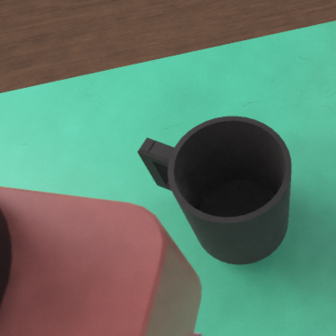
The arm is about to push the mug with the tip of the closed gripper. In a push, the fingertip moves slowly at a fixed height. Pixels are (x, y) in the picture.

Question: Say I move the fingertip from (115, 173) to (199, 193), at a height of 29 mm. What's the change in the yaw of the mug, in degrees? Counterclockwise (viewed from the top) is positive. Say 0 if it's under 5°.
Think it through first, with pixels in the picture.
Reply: In the picture, it goes mostly right.
The center of mass is at (229, 197).
The push's line passes through the center of mass.
Pushing right, through the center of mass, slides it with almost no turn.
Answer: 0
